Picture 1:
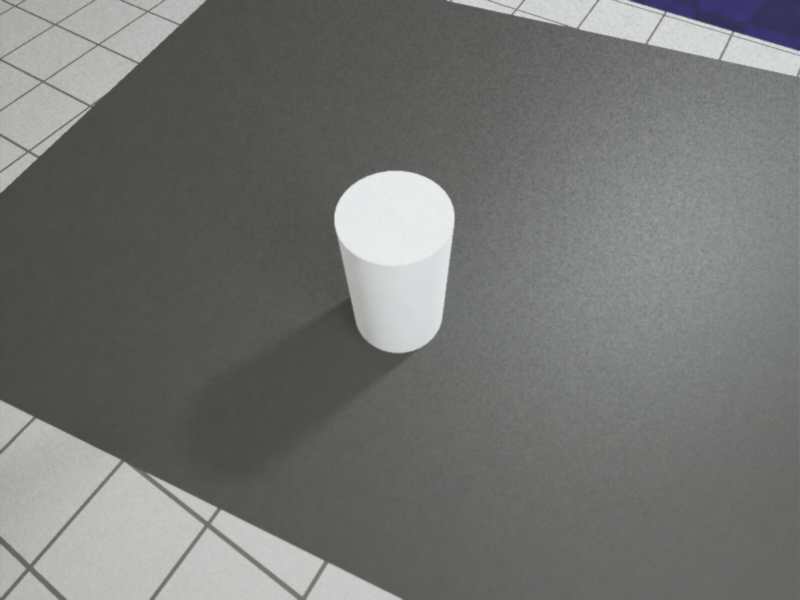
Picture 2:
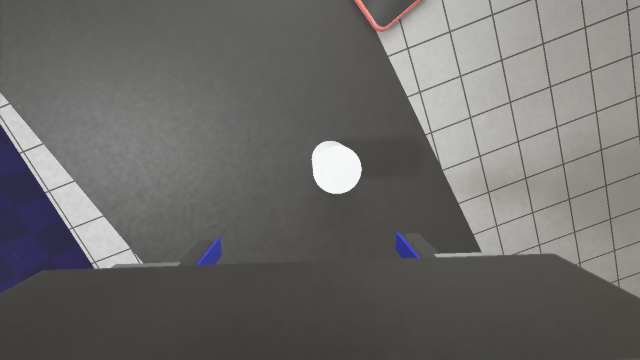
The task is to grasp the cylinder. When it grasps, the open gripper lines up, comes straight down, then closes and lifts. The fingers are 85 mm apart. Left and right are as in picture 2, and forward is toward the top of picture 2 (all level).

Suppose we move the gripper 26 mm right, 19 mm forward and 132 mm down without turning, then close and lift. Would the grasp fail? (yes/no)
no

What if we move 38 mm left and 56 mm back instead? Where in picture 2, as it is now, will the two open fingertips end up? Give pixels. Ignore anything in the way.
[155, 346] and [319, 338]

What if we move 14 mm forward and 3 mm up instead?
[216, 220] and [399, 215]

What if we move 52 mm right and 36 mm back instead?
[328, 307] and [487, 300]

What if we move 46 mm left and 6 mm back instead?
[123, 259] and [302, 254]

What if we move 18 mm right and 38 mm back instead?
[262, 313] and [424, 306]

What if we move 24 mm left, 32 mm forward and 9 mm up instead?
[149, 185] and [352, 181]

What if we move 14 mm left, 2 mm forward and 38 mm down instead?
[217, 214] and [353, 211]

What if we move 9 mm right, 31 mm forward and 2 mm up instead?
[233, 182] and [419, 179]
